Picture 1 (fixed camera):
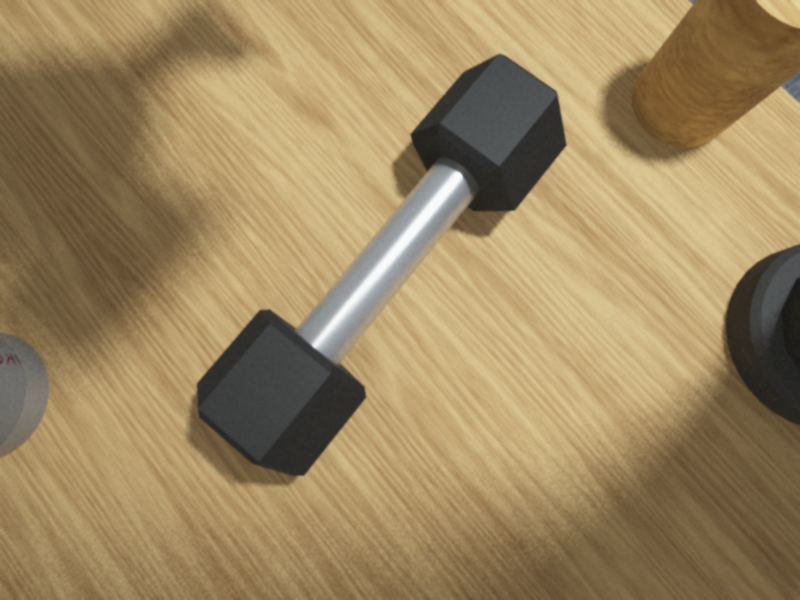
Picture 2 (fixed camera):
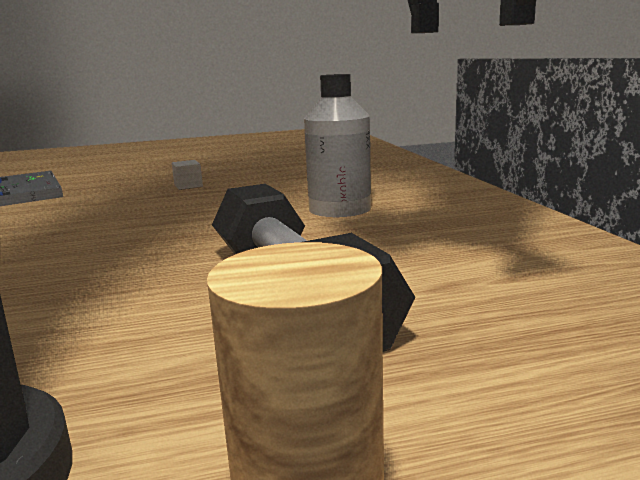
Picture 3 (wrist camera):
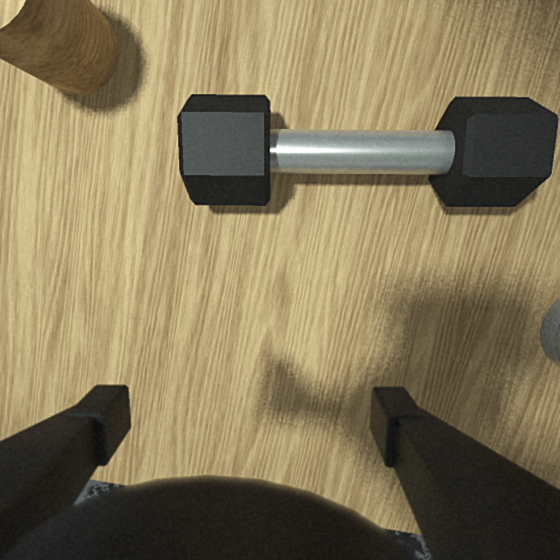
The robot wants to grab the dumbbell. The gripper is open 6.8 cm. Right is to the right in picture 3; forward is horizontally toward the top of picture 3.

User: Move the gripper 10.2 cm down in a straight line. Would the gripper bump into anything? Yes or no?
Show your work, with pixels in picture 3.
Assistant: Path of the gripper's tip: [251, 408] to [262, 312]
Height above the table: 15.5 cm to 5.4 cm
Nothing is in the way.
Answer: No
